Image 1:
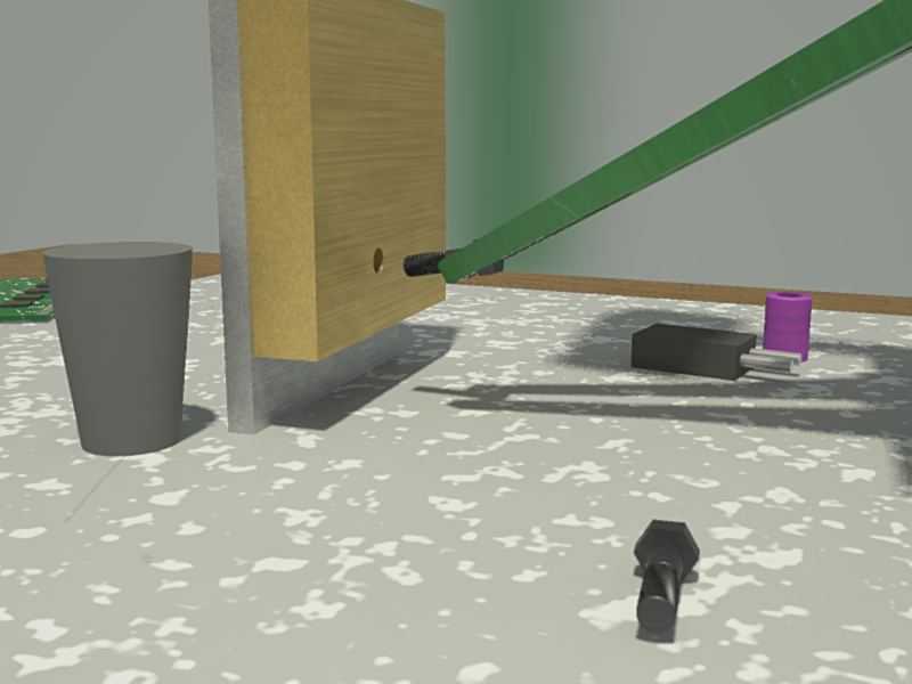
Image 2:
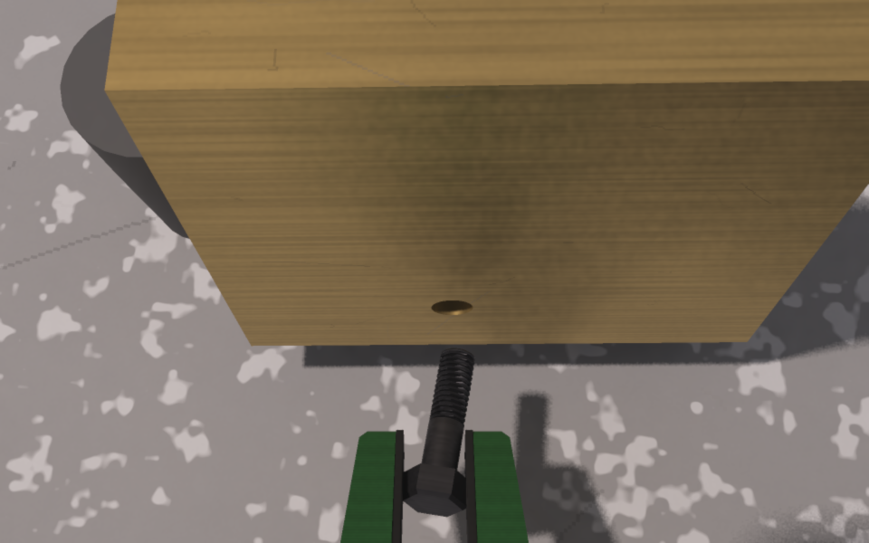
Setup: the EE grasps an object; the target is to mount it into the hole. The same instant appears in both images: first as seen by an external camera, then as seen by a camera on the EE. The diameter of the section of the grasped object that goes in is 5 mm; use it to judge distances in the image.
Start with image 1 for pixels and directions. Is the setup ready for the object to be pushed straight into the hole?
No. Tilt the object's back end 9° down in the image and 11° farther from the camera, pivoting on its tip. Shift the object 1 mm up in the image and 1 mm closer to the camera. Then slide it straight in.
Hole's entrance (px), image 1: (378, 260)
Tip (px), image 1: (408, 266)
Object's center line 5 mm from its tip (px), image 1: (427, 263)
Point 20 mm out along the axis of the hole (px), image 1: (463, 264)
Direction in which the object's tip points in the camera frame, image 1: [-0.87, 0.08, 0.49]
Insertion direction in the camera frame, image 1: [-0.95, -0.07, 0.31]
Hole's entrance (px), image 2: (452, 307)
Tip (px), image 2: (458, 356)
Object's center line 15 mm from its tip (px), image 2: (441, 454)
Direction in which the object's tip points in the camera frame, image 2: [0.16, -0.83, 0.54]
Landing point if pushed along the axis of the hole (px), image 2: (457, 310)
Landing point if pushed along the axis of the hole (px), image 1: (379, 265)
